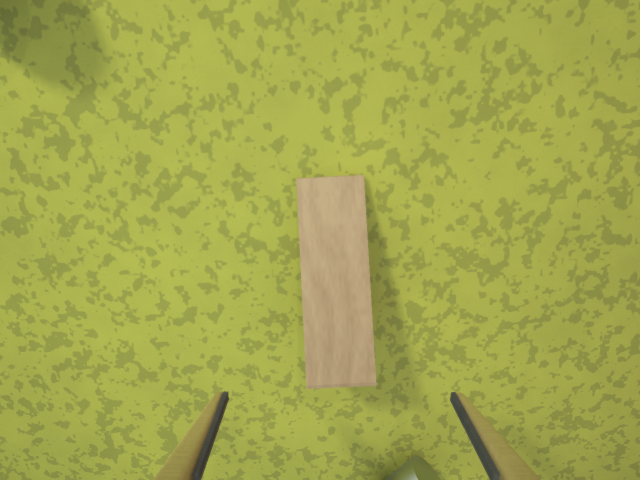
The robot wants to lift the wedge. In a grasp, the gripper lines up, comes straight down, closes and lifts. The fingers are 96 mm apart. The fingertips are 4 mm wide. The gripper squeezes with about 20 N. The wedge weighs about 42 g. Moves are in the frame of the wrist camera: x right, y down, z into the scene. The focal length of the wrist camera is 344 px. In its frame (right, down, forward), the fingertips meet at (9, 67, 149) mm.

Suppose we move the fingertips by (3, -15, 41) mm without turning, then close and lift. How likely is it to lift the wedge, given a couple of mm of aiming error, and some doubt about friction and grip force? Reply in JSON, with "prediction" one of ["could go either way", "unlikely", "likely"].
{"prediction": "likely"}
